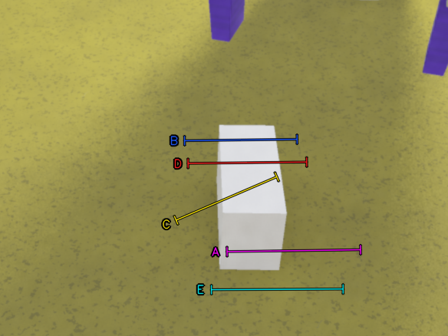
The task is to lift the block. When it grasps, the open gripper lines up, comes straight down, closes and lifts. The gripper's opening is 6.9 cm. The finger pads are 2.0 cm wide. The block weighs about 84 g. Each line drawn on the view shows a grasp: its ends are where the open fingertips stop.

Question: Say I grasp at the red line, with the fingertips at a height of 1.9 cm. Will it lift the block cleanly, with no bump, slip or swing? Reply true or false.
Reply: true
